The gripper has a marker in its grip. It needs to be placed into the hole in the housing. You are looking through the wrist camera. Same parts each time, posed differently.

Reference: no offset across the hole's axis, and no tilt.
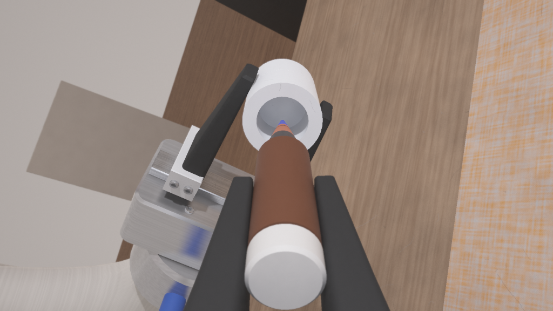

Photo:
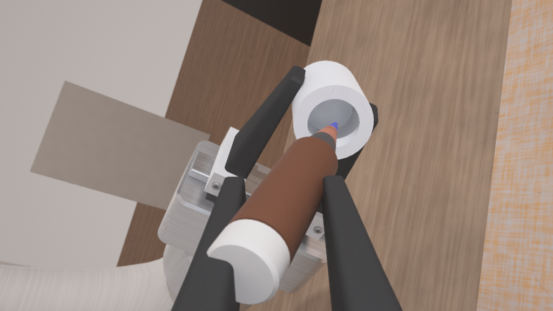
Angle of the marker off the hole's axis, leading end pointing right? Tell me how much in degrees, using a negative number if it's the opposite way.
18
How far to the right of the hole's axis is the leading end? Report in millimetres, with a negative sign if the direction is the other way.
0.8

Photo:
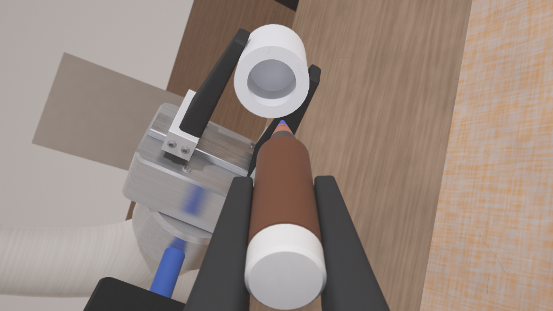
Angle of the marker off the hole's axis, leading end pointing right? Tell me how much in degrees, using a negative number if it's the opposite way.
0
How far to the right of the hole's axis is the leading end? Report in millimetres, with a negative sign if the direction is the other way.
5.5
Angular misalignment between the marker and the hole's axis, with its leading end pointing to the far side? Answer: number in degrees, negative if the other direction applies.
3

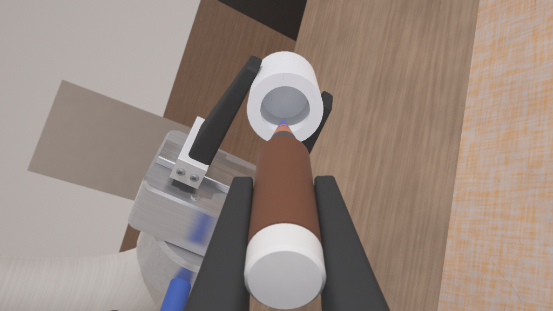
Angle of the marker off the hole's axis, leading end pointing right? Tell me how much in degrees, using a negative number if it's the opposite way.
0
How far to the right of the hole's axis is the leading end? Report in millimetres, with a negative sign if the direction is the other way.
-1.1
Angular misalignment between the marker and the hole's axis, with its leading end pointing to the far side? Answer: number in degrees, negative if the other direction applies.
0
